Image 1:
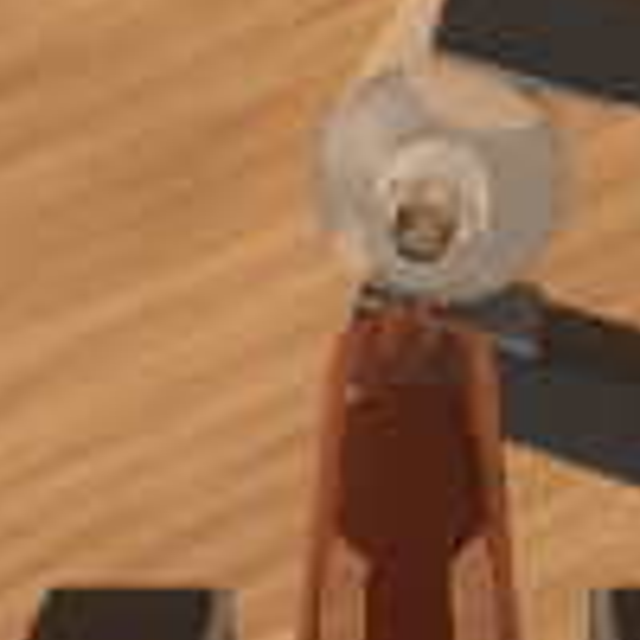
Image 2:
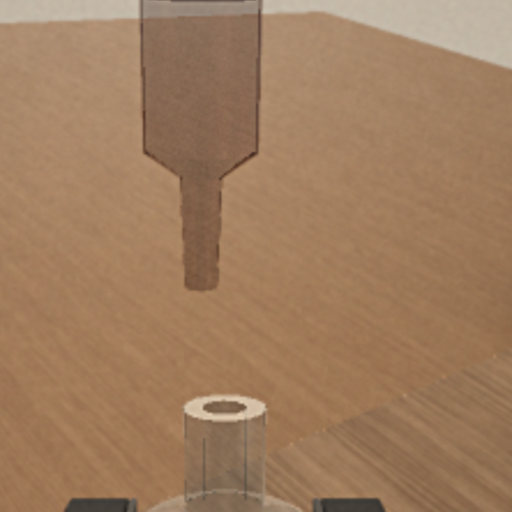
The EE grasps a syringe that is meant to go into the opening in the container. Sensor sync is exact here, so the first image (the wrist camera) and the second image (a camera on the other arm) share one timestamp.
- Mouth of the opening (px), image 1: [422, 231]
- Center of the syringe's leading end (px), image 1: [410, 317]
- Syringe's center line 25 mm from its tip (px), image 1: [409, 417]
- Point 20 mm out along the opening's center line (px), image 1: [400, 291]
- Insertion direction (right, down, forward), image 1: [0.08, -0.32, 0.94]
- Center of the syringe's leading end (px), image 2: [201, 286]
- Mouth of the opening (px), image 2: [224, 407]
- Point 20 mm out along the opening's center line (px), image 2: [224, 262]
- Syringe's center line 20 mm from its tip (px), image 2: [201, 125]
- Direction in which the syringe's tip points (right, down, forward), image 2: [-0.01, 0.92, 0.38]
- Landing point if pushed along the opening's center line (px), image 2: [202, 410]
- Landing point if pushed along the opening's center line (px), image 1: [427, 265]
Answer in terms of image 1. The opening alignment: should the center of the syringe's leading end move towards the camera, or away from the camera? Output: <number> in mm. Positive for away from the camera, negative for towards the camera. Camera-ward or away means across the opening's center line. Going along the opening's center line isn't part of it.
-3
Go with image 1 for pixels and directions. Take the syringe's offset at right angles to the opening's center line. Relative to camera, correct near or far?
Near
